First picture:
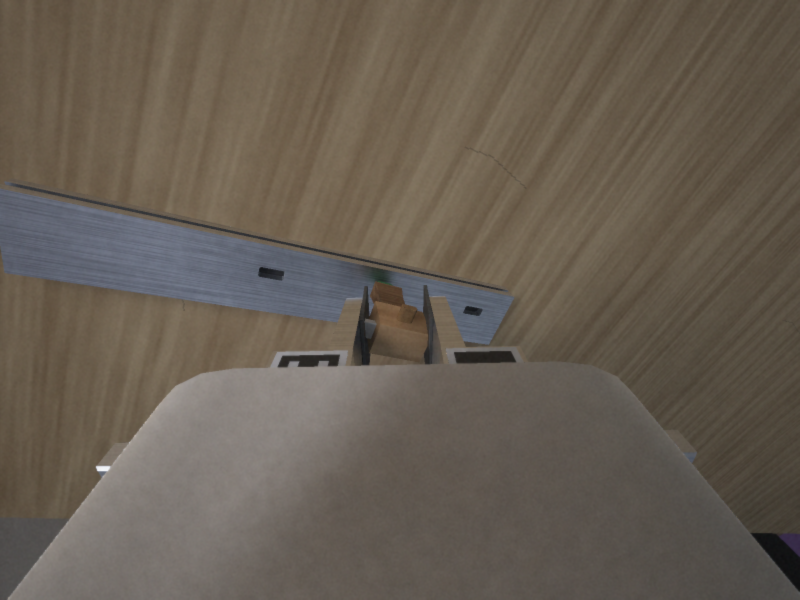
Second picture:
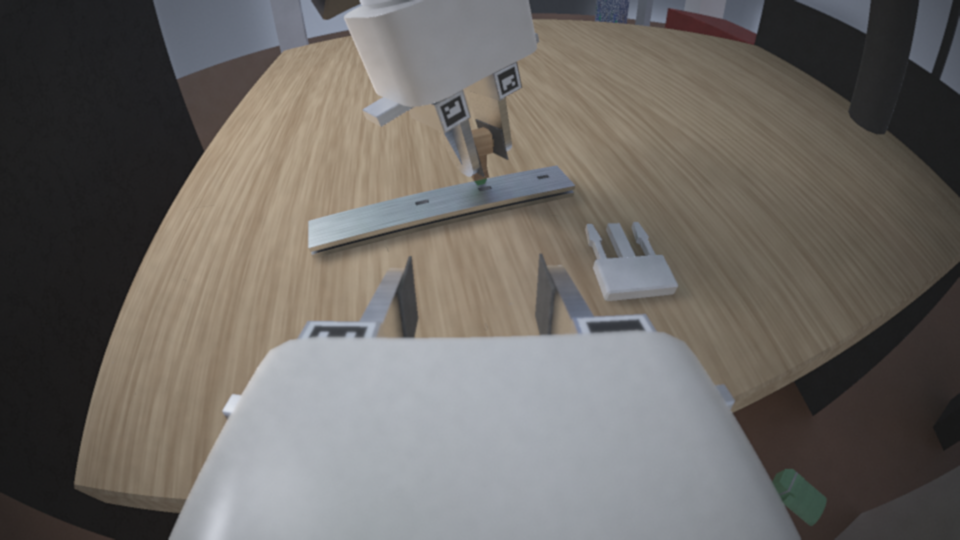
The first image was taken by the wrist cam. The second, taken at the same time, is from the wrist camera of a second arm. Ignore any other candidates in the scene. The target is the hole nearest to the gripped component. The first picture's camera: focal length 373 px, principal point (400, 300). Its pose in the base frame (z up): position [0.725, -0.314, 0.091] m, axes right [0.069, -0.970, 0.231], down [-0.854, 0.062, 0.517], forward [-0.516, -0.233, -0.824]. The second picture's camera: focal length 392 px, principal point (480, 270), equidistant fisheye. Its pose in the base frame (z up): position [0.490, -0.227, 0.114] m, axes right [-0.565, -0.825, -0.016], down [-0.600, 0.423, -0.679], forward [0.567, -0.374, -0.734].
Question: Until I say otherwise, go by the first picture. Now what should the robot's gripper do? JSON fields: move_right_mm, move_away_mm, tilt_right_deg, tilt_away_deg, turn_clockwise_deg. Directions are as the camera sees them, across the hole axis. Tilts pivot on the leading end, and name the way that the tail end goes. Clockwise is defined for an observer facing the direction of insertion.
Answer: {"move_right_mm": -1.7, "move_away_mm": 4.3, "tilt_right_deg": 3, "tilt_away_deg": 2, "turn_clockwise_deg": -1}
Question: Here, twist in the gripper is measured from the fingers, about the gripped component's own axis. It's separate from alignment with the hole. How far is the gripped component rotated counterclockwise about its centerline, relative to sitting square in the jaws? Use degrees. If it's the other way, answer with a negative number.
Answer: -21
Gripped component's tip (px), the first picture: (383, 284)
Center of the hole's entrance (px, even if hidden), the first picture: (382, 294)
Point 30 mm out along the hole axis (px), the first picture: (401, 343)
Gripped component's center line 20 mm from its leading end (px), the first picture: (392, 313)
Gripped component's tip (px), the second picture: (480, 183)
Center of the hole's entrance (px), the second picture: (485, 188)
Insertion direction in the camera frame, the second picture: [0.02, 0.68, 0.73]
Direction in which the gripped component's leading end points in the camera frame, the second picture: [0.08, 0.66, 0.74]
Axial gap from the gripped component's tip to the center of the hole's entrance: 0.09 cm
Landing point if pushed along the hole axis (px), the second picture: (480, 185)
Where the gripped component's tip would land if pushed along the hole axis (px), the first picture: (383, 283)
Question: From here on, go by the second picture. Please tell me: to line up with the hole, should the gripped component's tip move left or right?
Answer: Right
